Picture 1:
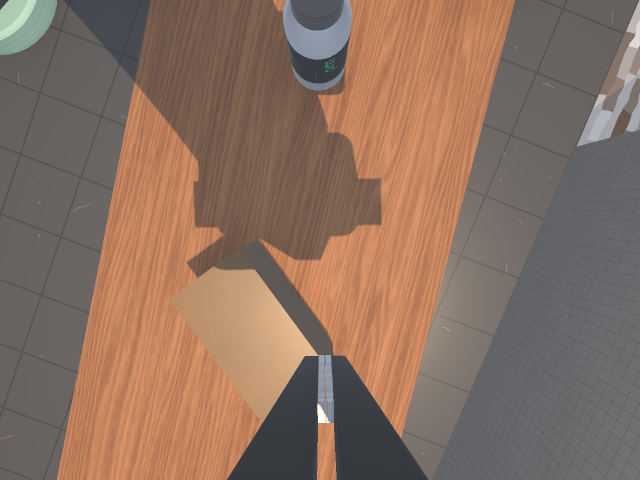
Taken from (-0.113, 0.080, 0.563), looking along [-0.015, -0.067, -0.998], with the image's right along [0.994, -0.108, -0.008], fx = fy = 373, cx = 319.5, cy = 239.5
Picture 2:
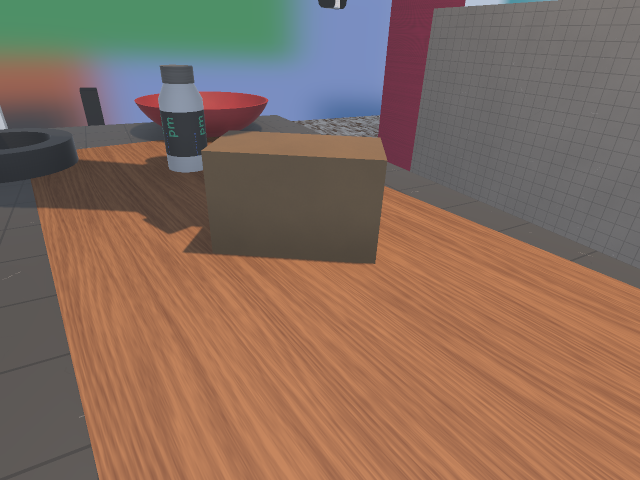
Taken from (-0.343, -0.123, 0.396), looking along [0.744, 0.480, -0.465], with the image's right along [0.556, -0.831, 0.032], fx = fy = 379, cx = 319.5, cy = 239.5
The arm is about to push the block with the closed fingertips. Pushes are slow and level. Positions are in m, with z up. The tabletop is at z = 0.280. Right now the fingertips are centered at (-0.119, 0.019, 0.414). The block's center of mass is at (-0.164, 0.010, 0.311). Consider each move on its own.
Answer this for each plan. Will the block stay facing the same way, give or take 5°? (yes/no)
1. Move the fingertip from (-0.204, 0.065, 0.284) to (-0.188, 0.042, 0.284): yes
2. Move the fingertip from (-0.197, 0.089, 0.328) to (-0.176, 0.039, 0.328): yes
